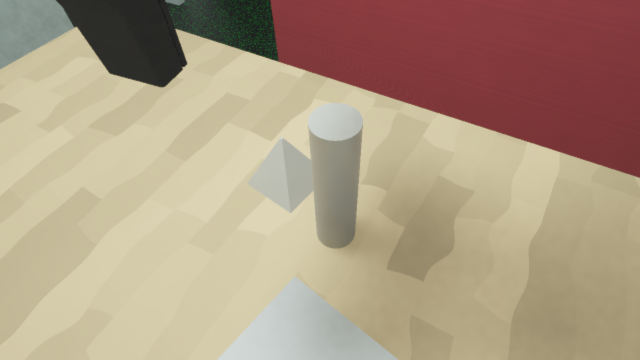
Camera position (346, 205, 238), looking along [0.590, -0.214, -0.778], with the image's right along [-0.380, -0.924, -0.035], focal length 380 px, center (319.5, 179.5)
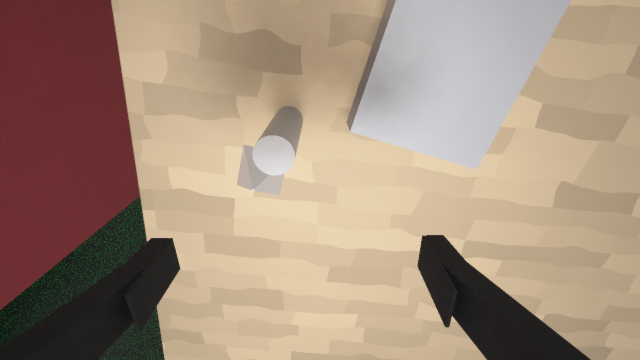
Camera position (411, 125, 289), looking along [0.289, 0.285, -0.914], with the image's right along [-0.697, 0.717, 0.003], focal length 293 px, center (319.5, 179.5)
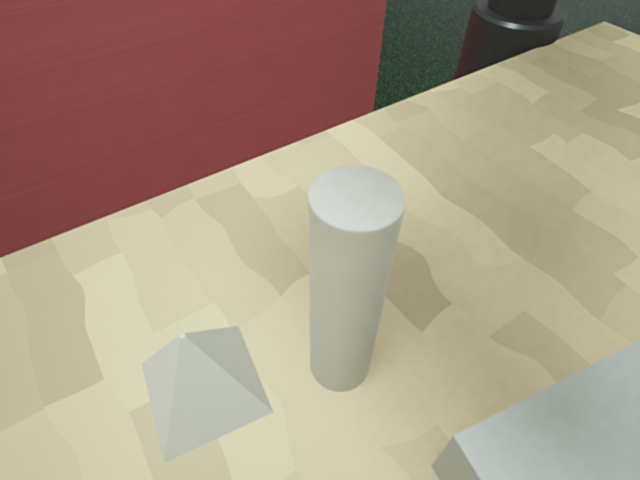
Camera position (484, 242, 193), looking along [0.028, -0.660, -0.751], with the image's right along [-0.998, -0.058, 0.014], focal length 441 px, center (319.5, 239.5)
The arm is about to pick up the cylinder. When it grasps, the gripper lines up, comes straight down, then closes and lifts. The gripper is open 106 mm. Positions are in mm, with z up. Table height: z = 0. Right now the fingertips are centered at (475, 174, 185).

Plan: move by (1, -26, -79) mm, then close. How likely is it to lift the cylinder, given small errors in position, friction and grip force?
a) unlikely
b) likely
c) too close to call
c

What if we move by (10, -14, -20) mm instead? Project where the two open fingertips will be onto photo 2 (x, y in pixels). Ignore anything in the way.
(159, 223) and (373, 221)

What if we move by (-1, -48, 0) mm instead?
(74, 182) and (345, 180)

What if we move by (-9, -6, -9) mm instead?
(184, 221) and (419, 218)

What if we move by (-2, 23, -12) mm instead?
(230, 261) and (444, 259)
